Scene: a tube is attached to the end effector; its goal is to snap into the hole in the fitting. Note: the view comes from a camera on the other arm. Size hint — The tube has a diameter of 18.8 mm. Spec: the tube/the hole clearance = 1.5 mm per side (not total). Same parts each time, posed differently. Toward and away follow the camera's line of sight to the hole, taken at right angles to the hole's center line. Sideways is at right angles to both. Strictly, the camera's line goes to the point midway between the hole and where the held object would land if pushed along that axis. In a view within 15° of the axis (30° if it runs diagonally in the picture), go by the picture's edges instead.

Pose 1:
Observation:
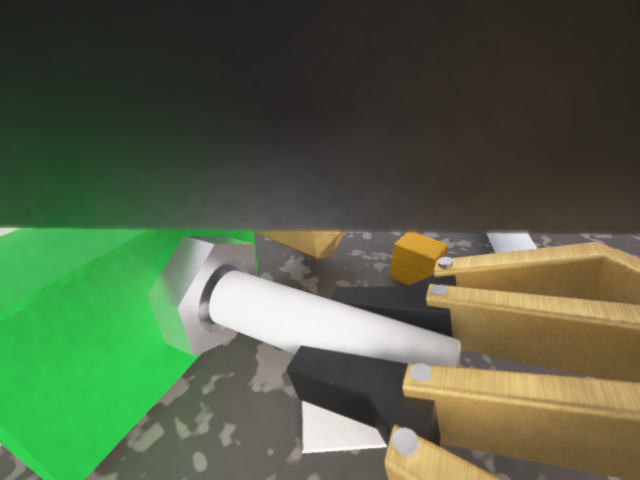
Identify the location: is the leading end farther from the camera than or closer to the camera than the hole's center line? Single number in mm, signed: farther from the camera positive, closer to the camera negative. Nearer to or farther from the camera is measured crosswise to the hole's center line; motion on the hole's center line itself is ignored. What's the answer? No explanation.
0.0
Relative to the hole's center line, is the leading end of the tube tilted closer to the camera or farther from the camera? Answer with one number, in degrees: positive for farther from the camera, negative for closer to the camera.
0

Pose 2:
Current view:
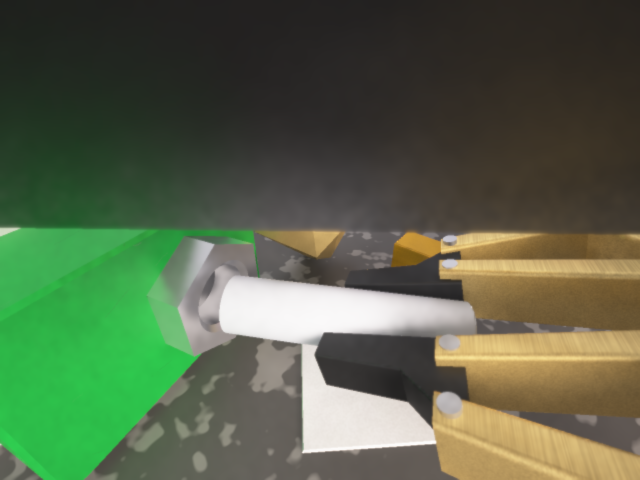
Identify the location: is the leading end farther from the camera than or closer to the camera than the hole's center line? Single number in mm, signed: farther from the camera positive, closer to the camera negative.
-3.0
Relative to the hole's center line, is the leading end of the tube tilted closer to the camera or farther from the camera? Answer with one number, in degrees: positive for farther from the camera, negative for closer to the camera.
-9

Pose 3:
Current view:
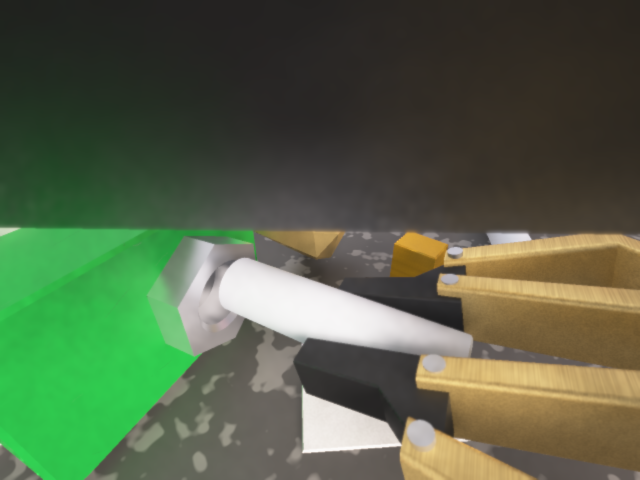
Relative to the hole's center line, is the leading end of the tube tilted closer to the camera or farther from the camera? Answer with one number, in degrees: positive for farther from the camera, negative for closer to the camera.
2

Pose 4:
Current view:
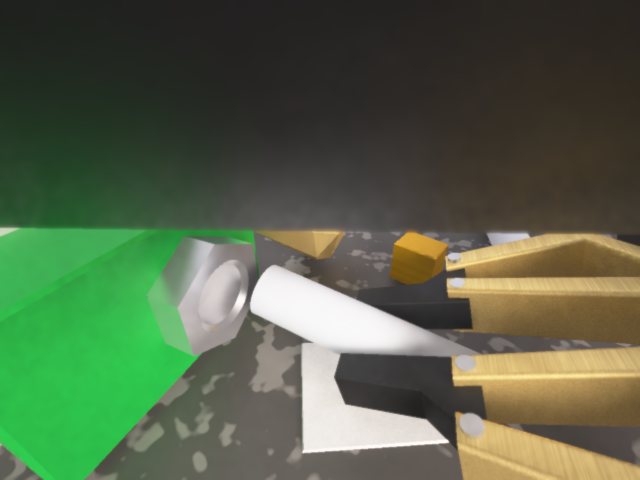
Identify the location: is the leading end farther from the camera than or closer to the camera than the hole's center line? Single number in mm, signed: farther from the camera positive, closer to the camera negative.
7.0
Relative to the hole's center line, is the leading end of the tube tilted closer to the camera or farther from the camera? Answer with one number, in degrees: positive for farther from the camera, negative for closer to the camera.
-7

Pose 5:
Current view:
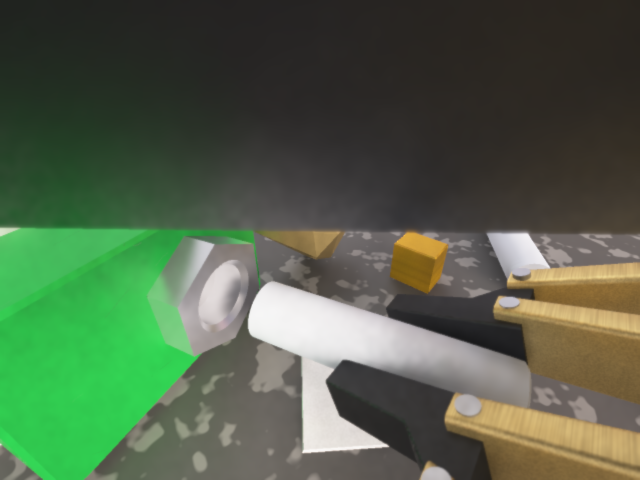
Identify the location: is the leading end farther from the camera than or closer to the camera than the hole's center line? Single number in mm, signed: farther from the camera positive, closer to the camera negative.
-0.3

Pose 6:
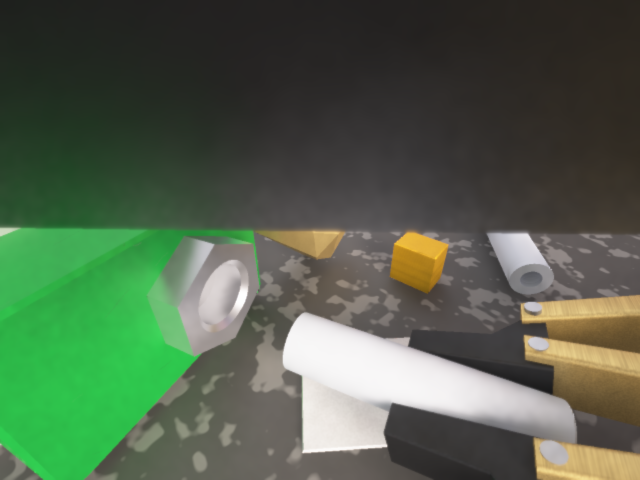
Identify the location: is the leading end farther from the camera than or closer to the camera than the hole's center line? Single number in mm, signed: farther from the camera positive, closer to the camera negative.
6.7
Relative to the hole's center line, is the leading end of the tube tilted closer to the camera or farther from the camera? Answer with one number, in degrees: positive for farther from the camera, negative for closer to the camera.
0

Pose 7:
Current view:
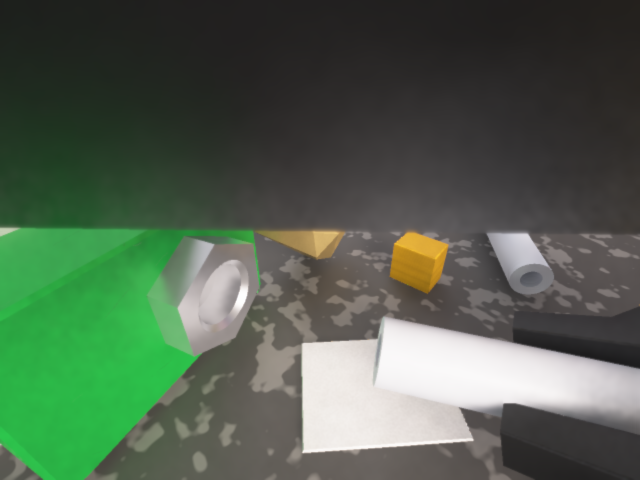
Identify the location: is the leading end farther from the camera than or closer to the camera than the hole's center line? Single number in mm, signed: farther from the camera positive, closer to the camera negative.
-2.4
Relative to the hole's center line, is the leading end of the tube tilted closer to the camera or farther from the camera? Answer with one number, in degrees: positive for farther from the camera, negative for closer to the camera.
-11
